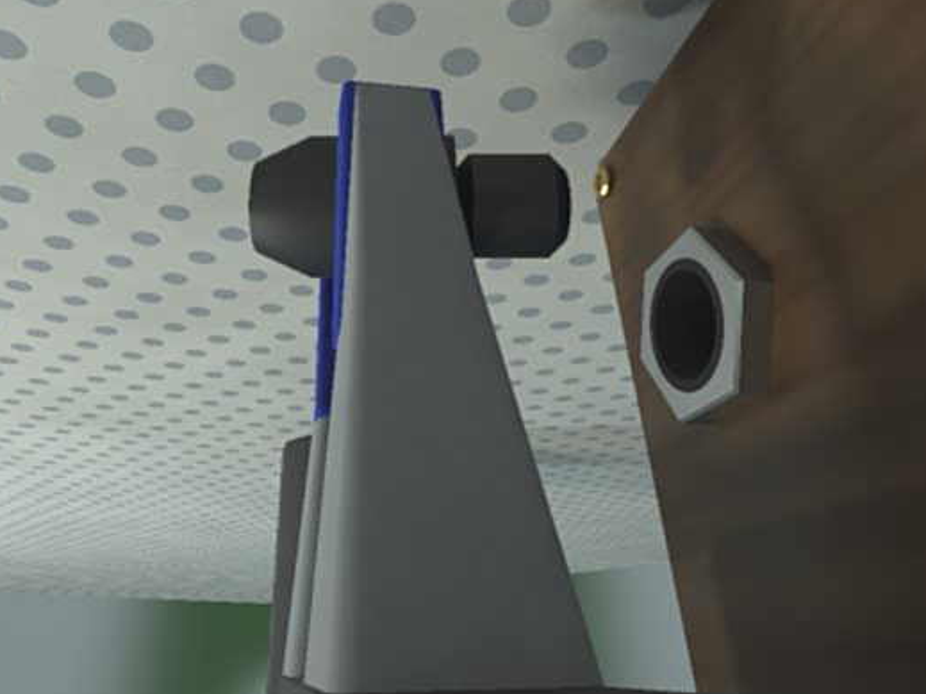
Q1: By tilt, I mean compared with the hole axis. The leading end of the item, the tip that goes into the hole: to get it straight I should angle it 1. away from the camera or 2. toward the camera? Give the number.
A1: 1
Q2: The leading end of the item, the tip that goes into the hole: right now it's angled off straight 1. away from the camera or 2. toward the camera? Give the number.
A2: 2
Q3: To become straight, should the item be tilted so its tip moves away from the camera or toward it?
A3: It should be tilted so its tip moves away from the camera.
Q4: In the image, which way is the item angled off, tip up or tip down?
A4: Tip up
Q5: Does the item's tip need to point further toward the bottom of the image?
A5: Yes
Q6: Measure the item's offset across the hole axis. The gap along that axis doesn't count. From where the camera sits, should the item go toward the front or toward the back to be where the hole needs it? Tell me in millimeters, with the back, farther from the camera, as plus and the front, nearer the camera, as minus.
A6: -3.0 mm
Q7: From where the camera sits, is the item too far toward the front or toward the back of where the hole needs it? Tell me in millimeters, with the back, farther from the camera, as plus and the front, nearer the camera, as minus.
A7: +3.0 mm
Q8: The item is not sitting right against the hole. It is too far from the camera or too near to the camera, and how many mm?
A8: Too far from the camera, by 3.0 mm.
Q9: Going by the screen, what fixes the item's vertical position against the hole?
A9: Bring it lower
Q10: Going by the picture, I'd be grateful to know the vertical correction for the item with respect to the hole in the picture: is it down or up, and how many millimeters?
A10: Down, 13.9 mm
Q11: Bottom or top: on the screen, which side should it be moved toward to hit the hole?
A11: bottom
